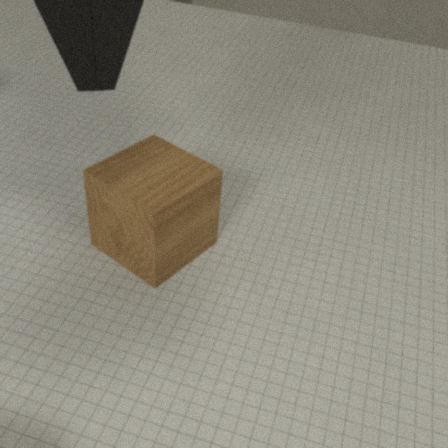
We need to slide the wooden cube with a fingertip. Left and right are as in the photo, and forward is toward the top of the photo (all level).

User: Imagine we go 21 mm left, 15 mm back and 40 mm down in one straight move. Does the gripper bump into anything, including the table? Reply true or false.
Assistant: false
